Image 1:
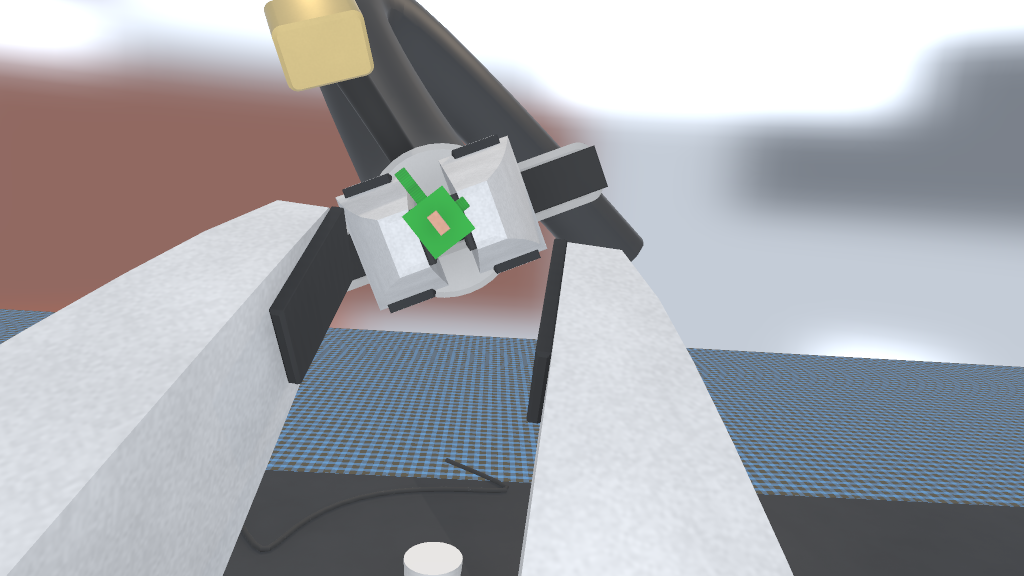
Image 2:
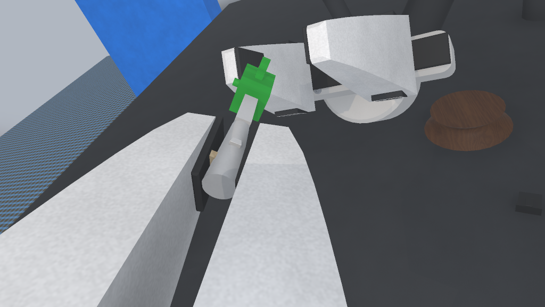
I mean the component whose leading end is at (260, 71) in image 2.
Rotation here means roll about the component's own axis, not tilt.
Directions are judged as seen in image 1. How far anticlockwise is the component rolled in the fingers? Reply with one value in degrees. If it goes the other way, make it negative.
18

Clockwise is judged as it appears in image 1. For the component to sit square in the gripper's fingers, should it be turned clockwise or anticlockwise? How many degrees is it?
18° clockwise

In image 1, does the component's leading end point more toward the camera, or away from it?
Toward
